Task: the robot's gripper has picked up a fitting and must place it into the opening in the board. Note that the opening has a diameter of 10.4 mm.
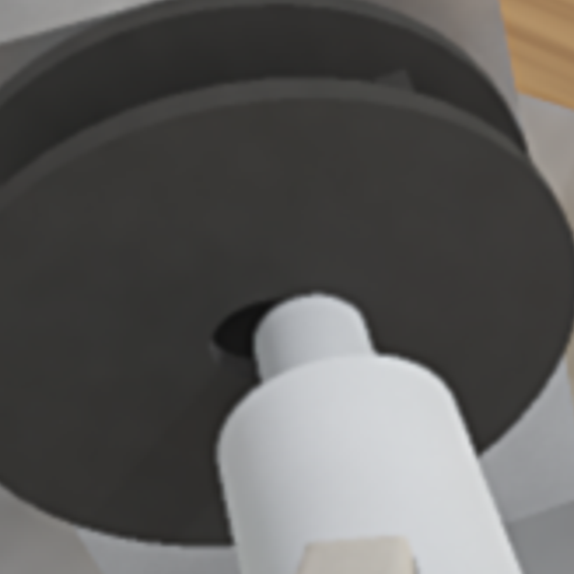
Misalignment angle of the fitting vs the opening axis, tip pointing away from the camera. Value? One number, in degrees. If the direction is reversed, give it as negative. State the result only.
4
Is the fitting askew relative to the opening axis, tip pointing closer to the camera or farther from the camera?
farther
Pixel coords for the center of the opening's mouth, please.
(269, 340)
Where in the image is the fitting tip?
(308, 335)
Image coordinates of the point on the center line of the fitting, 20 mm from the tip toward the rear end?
(356, 500)
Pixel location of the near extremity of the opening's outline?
(258, 301)
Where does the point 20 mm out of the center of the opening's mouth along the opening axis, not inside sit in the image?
(315, 516)
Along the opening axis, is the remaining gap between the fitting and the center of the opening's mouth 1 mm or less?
yes
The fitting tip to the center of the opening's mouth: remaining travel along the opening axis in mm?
0 mm
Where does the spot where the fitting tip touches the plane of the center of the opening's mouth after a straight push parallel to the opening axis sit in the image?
(307, 331)
